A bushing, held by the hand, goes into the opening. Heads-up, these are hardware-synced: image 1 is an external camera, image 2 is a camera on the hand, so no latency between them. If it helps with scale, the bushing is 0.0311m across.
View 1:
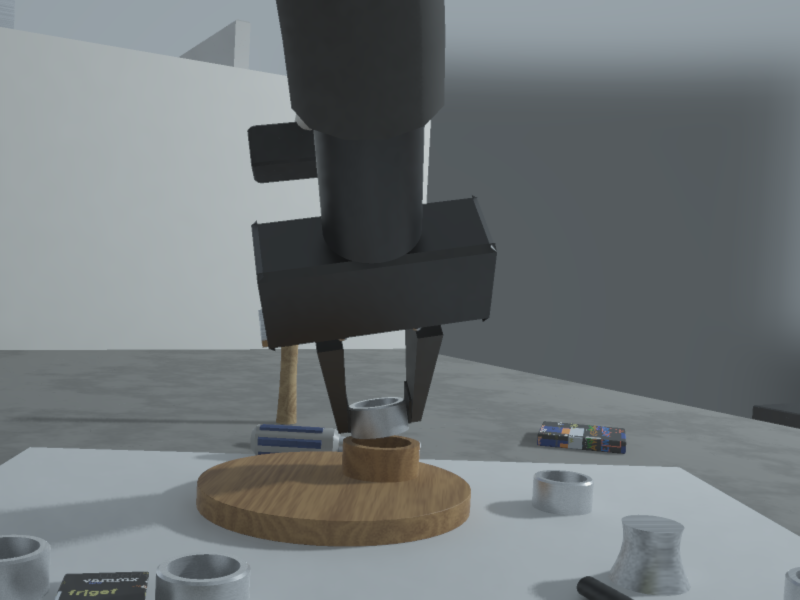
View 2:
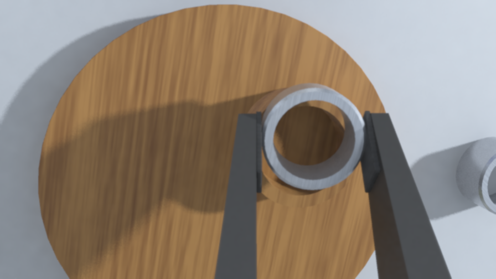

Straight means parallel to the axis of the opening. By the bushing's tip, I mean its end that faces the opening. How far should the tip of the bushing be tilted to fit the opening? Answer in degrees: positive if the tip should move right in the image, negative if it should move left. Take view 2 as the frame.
-10°
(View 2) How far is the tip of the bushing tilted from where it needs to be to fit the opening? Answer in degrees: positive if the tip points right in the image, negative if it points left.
+10°
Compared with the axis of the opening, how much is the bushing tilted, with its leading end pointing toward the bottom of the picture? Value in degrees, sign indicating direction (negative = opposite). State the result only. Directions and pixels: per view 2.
1
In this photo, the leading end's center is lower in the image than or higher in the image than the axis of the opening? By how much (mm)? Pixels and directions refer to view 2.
8.3 mm higher
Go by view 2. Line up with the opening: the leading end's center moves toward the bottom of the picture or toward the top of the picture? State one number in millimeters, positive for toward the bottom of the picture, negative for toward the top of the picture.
8.3
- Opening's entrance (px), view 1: (381, 441)
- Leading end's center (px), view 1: (380, 431)
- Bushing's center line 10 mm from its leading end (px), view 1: (377, 413)
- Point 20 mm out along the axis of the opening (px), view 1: (383, 403)
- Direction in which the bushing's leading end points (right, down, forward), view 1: [0.13, 0.99, 0.06]
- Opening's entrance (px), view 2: (304, 151)
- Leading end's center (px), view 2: (307, 130)
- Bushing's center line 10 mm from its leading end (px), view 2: (311, 136)
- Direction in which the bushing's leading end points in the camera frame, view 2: [0.02, -0.22, 0.98]
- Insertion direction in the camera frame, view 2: [-0.16, -0.22, 0.96]
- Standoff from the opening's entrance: 3.6 mm
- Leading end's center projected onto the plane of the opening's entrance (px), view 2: (304, 128)
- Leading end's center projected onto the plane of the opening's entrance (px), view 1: (379, 438)
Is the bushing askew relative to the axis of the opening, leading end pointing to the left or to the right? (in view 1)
Right
